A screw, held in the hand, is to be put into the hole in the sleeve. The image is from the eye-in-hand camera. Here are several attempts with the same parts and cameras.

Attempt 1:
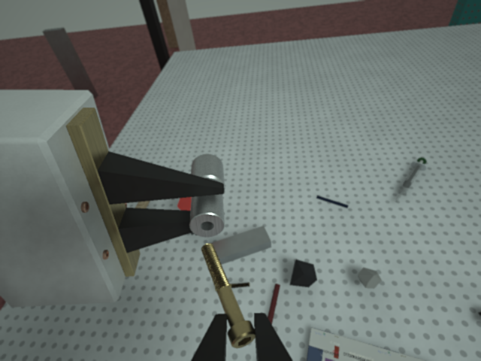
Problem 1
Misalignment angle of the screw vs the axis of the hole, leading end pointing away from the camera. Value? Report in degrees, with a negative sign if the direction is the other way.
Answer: +2.0
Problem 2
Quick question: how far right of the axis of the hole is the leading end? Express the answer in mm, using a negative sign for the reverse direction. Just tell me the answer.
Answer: -0.1

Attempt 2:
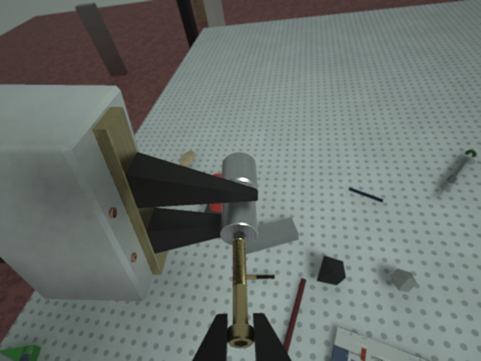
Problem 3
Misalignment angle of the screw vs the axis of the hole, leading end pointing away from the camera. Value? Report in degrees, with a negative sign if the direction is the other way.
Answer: +4.1
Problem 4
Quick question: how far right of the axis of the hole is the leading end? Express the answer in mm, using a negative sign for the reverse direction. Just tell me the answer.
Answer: 0.0
